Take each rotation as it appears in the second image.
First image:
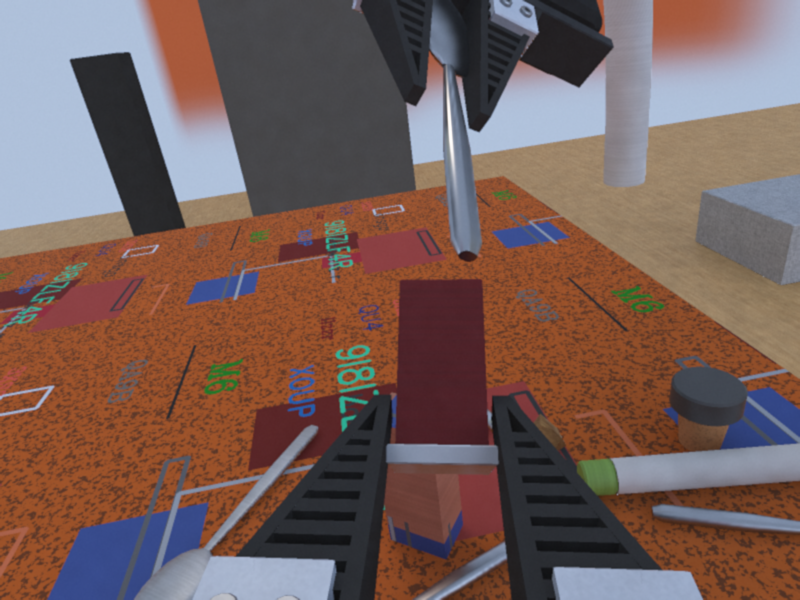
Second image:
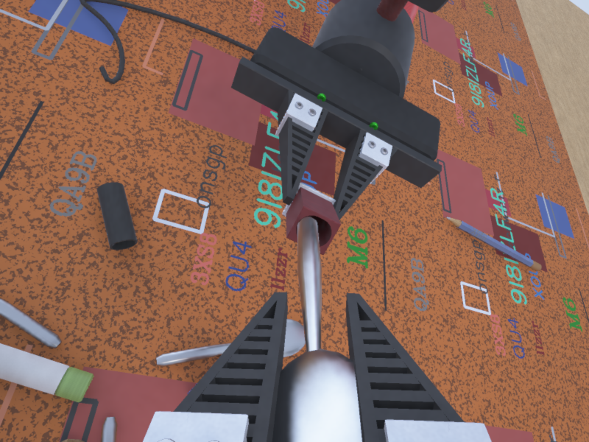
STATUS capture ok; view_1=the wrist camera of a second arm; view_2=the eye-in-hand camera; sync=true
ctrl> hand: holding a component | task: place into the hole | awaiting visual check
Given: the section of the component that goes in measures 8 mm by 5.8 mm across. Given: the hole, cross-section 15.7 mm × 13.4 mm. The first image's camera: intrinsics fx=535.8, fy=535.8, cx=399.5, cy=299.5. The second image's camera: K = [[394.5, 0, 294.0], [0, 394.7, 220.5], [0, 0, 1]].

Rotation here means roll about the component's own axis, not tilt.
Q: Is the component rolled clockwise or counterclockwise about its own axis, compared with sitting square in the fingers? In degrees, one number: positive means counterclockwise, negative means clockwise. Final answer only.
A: 15
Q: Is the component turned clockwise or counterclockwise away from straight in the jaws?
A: counterclockwise
